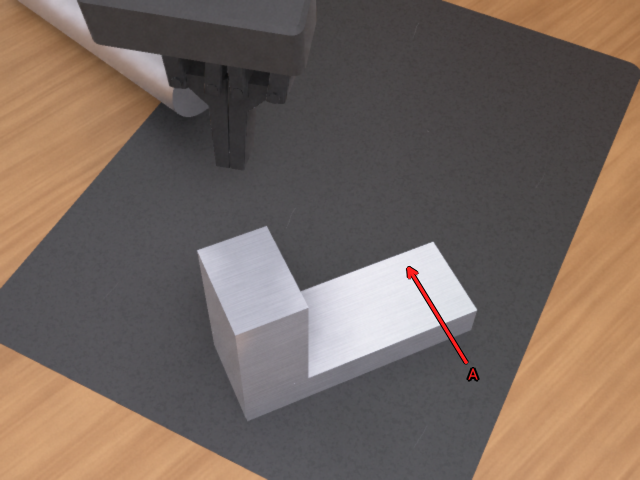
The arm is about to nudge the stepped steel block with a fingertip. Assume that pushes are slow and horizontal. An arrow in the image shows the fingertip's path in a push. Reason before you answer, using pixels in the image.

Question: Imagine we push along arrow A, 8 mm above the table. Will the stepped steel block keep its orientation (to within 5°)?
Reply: Center of mass: [306, 323]
Path: [466, 362] to [408, 268]
Looking along the push, its line passes 58 mm right of the center of mass.
Pushing on the right turns it counterclockwise.
Answer: No.
